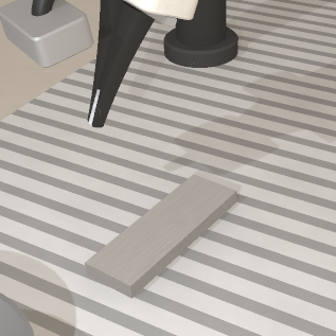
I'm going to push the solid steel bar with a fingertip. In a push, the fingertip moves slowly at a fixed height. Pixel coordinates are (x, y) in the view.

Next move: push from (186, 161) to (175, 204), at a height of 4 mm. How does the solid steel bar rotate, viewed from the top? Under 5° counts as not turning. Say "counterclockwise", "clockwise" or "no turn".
clockwise
